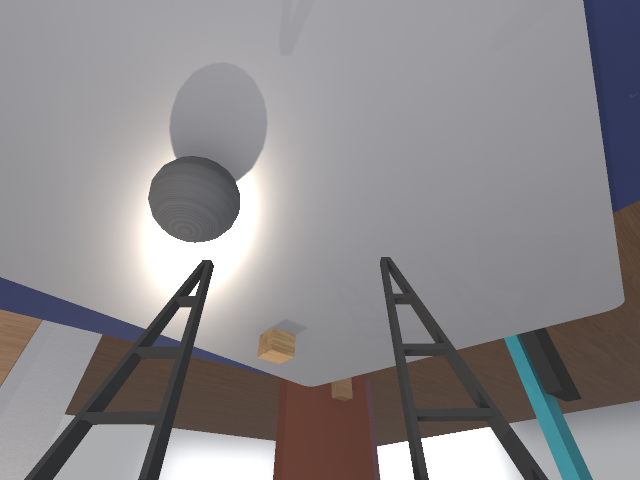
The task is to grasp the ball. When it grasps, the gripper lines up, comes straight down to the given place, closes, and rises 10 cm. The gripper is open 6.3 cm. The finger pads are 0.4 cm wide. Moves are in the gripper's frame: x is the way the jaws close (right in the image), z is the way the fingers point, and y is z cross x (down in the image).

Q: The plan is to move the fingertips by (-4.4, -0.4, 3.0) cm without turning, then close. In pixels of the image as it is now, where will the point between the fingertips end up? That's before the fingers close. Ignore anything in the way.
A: (195, 201)

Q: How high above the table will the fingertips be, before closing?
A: 1.9 cm

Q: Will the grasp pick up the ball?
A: Yes.
